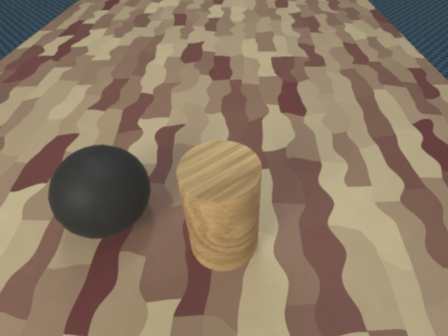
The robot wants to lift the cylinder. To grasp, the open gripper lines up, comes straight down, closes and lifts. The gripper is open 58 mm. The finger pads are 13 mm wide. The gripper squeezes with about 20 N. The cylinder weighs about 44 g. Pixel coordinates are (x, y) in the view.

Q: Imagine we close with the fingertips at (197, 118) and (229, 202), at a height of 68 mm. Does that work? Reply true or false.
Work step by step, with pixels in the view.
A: Way in: clear.
Between the pads: nothing. They close 8 mm short of it.
Answer: false
